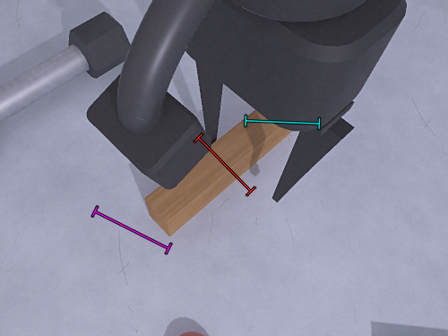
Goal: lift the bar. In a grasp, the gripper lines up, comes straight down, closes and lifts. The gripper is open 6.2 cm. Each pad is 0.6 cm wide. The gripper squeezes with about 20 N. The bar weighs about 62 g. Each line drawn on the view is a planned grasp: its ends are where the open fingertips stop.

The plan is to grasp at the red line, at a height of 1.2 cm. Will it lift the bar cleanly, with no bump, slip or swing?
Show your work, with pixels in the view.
Open fingertips: (198, 137) and (250, 191)
Way in: clear.
The fingers overlap it by 2.0 cm from their tips.
Width at the pads: 2.3 cm
Once gripped, the pads press on it head-on.
Weight: about 62 g
Center of mass: (225, 161), 0.1 cm horizontally from the middle of where it's gripped
The pads can hold that.
Answer: Yes.
